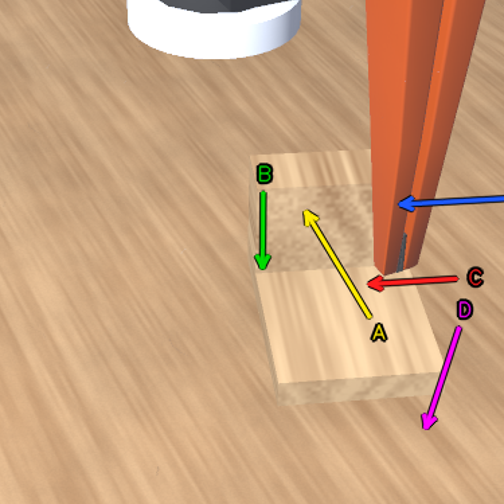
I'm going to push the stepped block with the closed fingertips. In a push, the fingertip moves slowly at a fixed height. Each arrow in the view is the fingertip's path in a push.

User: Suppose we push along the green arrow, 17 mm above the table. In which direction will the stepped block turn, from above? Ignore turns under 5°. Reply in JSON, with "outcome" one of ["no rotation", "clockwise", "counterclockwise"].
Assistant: {"outcome": "counterclockwise"}
